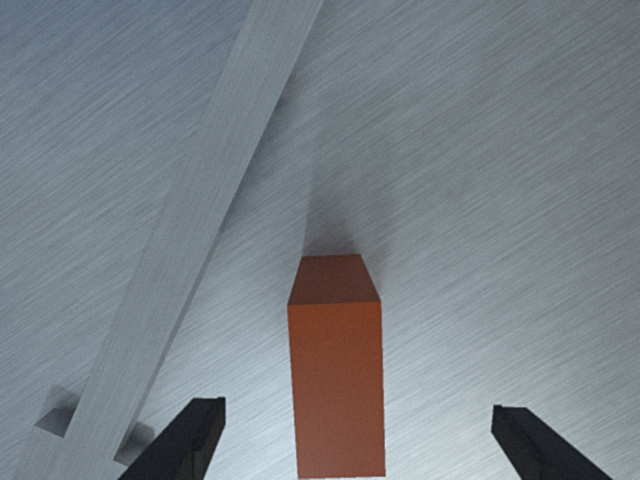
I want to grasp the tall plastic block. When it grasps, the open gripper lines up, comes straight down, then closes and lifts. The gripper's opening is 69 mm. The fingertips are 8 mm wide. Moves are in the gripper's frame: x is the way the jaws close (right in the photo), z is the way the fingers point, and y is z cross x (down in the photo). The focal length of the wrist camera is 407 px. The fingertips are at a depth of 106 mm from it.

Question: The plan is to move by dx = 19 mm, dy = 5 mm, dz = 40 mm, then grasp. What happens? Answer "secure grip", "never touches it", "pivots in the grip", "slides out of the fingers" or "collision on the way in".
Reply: collision on the way in

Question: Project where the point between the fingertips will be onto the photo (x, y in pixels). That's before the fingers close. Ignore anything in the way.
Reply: (401, 363)

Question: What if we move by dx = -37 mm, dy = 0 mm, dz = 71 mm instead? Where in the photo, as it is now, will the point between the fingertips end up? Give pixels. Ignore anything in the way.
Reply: (259, 317)
